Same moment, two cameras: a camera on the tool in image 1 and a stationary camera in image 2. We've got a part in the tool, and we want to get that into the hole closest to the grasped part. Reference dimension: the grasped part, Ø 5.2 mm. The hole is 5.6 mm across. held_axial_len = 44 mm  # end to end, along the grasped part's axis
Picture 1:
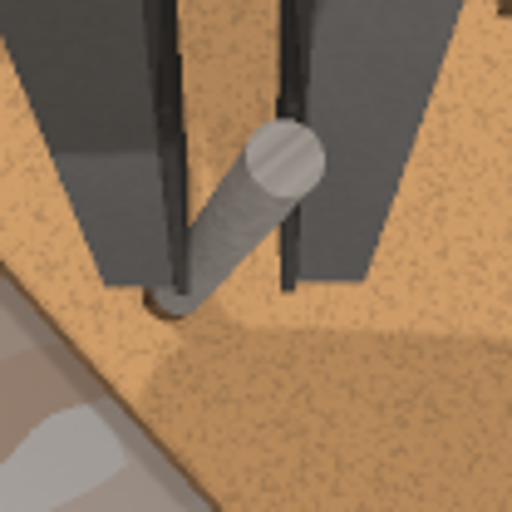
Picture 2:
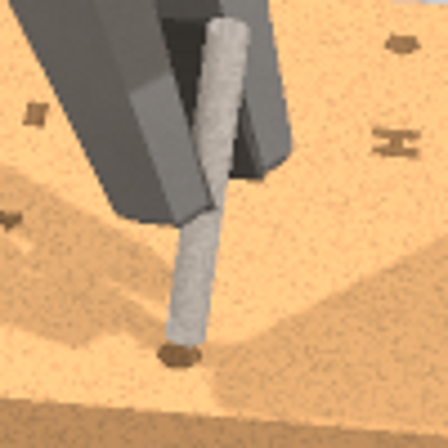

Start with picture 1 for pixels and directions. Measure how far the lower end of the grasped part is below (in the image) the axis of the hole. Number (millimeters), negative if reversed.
0.0

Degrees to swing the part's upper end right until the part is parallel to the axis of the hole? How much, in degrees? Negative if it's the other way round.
-7

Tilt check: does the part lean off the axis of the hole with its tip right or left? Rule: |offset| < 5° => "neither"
left
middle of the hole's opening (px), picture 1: (169, 294)
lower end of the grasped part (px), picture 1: (180, 289)
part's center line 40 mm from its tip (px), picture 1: (272, 173)
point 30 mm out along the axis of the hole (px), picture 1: (175, 220)
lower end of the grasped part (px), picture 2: (185, 334)
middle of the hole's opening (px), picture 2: (179, 355)
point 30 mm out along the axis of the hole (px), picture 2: (186, 156)
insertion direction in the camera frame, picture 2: [-0.03, 0.92, 0.39]
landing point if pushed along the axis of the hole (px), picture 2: (184, 351)
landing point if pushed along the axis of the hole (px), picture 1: (179, 294)

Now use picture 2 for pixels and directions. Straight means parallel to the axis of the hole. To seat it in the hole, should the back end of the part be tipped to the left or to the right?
left

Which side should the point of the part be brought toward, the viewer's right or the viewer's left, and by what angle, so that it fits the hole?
The viewer's right, 5°
